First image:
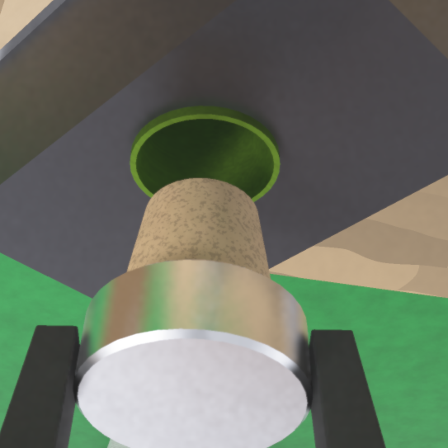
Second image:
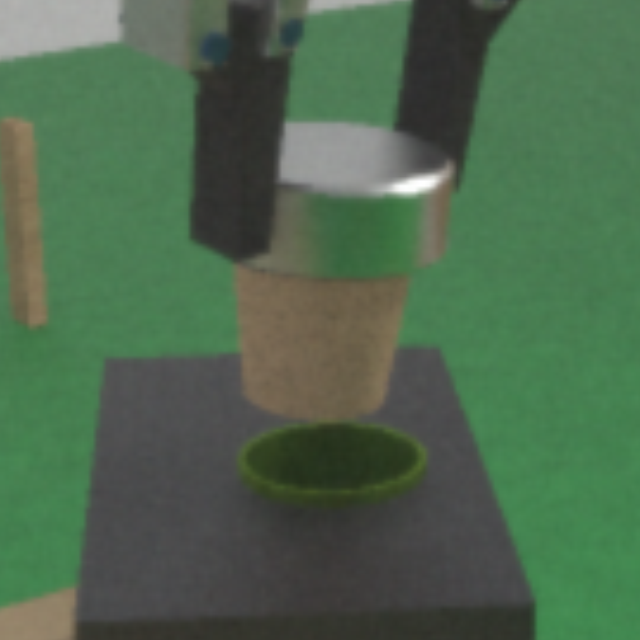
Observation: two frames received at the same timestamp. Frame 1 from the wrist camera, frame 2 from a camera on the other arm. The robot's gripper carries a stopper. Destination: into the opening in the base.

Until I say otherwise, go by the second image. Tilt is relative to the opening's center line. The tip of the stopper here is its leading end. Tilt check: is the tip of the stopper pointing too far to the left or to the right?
left
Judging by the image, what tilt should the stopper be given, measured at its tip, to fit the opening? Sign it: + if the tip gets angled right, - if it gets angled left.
5°
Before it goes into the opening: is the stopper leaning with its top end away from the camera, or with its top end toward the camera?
toward
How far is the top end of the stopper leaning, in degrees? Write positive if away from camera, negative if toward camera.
-2°
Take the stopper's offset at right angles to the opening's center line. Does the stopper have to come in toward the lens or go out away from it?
in
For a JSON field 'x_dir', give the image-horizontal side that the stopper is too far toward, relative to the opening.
left
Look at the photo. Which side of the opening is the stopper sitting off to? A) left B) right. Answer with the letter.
A
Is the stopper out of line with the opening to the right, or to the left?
left
